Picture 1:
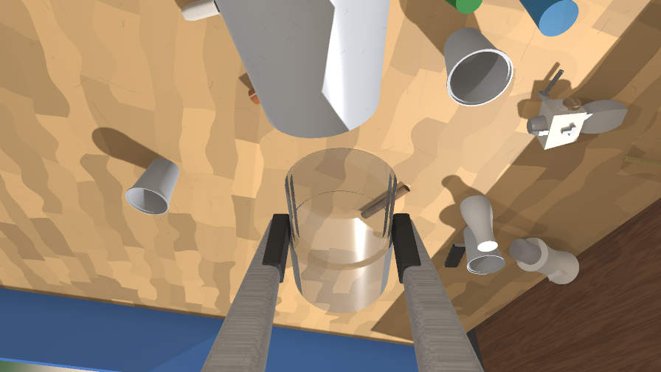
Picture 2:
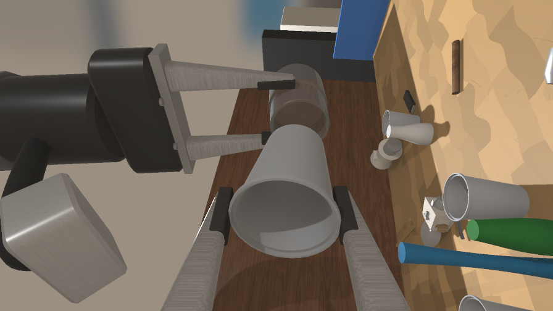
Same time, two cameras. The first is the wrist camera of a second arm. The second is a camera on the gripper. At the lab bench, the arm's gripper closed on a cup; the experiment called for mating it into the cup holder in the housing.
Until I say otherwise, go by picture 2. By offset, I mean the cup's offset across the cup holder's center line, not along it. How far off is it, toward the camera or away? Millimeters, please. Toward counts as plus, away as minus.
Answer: +5.4 mm
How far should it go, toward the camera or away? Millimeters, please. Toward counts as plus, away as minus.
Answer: -5.4 mm
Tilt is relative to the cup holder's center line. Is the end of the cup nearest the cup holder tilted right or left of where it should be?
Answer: right
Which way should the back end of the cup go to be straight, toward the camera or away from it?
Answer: Away from the camera, by 5.9°.
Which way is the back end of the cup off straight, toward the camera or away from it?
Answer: Toward the camera, by 5.9°.
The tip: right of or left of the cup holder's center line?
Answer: left
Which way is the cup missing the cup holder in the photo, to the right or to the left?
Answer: It's missing it to the left.
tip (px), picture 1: (321, 101)
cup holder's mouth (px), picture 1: (340, 178)
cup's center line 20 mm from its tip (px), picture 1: (309, 26)
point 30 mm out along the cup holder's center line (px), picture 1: (340, 94)
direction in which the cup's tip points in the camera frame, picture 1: [0.12, 0.67, 0.74]
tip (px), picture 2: (295, 149)
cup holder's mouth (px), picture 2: (299, 126)
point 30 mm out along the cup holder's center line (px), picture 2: (302, 156)
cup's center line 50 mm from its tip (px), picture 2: (283, 218)
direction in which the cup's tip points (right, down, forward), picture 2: [0.15, -0.56, 0.81]
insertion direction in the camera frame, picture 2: [0.01, -0.64, 0.77]
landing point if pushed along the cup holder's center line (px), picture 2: (293, 119)
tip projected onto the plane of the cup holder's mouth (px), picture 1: (325, 186)
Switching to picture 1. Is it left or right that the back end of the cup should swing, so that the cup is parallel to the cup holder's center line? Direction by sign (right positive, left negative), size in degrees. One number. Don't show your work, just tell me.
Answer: 5.4
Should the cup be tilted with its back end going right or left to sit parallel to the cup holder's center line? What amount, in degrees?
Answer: right, 5.4 degrees
